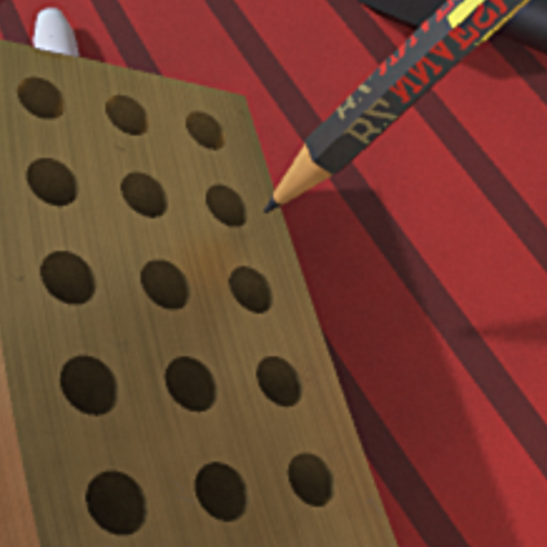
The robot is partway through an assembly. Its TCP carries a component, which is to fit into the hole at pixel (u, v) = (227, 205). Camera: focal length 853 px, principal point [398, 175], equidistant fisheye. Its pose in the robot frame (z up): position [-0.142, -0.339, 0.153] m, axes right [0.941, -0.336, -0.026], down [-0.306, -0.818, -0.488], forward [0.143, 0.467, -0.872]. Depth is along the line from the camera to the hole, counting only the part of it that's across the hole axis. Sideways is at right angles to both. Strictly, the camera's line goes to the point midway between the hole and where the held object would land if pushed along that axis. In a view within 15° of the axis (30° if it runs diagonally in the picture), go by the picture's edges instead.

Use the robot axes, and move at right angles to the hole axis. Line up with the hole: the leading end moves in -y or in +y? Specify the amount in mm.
+y, 2.5 mm
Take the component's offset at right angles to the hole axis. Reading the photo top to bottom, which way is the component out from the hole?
Toward the bottom
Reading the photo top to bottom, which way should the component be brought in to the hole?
Toward the top
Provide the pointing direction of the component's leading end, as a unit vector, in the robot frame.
[-0.71, 0.00, -0.71]
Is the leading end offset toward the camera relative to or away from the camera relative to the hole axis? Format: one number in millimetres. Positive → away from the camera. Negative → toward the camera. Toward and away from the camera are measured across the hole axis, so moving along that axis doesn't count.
2.2
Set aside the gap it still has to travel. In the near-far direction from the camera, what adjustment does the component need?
Move it nearer the camera.
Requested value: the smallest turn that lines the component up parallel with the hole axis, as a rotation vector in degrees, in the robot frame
[0, 0, 0]
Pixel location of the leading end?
[265, 211]
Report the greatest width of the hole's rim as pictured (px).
51 px
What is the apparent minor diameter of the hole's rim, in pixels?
33 px
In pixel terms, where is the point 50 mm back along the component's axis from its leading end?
[478, 9]
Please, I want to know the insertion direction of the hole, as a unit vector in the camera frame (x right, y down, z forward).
[-0.65, 0.56, 0.52]
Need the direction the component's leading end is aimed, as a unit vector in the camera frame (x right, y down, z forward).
[-0.65, 0.56, 0.52]
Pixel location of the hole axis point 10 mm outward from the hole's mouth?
[260, 171]
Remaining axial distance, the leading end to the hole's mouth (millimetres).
3.1 mm
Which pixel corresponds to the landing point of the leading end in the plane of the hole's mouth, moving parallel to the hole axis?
[254, 221]
